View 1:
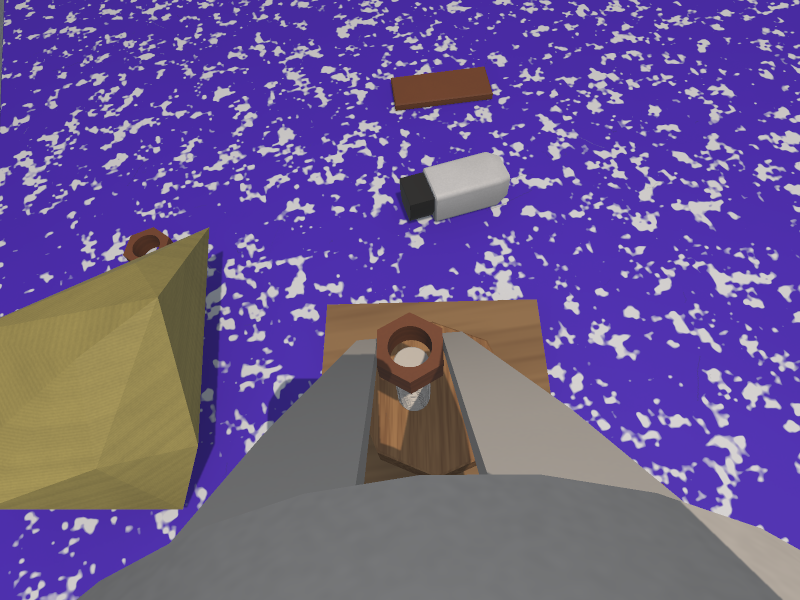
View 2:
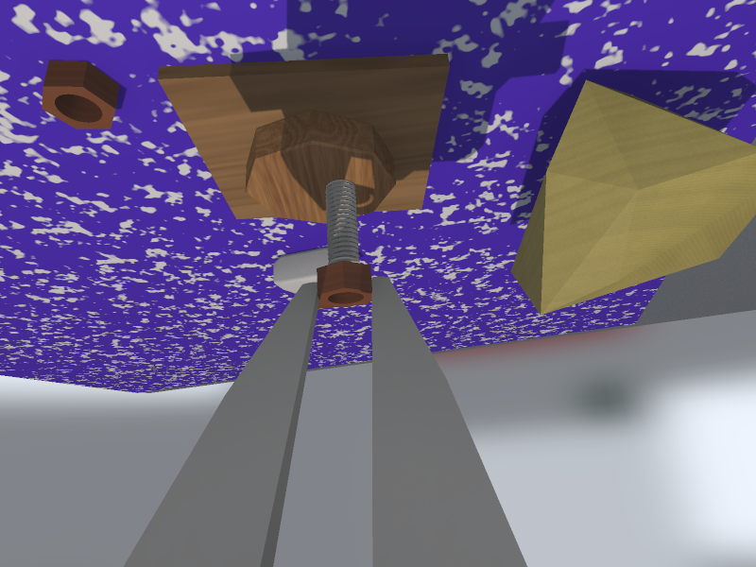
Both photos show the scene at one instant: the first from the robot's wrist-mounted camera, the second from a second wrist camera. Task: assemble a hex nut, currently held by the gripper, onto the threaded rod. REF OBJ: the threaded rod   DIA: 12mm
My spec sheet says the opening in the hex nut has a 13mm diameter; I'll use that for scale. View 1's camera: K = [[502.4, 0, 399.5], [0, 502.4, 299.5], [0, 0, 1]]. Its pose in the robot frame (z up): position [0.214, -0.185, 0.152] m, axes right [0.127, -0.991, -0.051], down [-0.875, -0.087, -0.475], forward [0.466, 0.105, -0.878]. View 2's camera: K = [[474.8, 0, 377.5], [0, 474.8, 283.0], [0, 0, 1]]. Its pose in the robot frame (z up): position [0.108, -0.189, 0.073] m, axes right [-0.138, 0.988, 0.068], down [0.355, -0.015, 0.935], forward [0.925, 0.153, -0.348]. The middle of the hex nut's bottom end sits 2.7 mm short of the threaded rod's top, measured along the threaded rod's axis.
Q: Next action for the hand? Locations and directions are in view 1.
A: It's lined up and straight, so slide it straight on.
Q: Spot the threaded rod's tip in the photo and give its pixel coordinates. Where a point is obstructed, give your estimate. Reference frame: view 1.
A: (411, 363)
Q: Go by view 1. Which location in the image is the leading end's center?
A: (411, 359)
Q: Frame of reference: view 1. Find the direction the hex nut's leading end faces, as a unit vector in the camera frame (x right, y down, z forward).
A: [0.05, 0.48, 0.88]
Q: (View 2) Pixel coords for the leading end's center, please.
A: (344, 271)
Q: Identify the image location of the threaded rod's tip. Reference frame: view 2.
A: (344, 264)
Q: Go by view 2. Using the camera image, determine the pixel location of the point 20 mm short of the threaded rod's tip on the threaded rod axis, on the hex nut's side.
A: (346, 316)
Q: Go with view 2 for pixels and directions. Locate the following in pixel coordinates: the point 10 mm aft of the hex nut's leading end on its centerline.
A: (345, 297)
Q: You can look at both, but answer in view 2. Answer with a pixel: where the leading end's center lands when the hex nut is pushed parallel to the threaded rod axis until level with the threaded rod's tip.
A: (344, 265)
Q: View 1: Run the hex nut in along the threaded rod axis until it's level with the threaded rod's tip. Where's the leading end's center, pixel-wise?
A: (411, 362)
